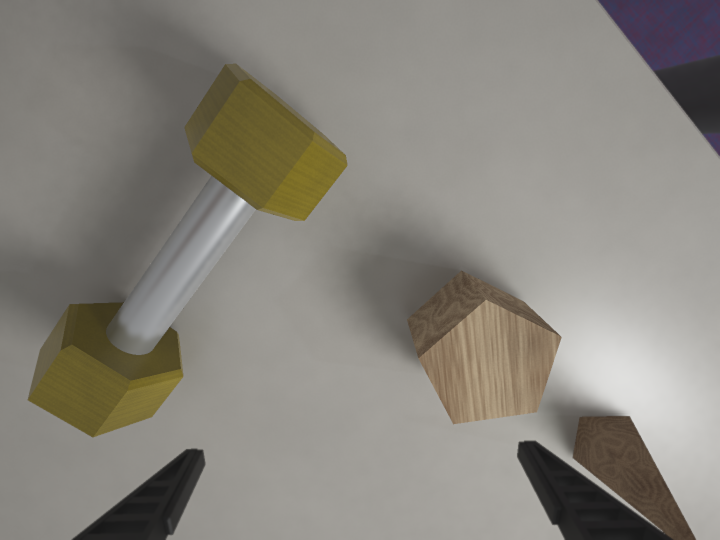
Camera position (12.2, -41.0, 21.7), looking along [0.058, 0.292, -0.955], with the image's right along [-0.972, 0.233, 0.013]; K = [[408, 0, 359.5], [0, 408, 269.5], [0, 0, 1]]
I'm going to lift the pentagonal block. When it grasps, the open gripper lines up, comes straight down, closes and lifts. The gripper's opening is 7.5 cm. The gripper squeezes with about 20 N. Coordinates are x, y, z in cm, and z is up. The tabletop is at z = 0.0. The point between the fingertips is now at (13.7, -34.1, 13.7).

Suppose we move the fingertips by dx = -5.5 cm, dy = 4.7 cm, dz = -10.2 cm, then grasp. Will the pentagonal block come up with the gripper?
Yes

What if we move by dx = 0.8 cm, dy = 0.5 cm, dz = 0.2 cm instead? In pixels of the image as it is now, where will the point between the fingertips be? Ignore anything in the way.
(333, 483)

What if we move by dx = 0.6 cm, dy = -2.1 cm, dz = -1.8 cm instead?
(319, 347)

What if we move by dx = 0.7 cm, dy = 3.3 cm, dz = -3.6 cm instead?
(363, 458)
